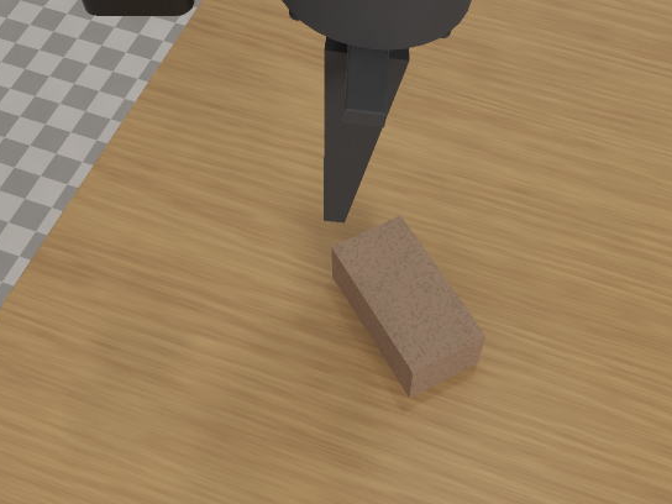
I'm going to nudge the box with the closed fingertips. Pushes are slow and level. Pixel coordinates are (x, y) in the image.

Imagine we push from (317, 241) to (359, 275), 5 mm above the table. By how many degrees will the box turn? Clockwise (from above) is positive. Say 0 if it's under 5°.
0
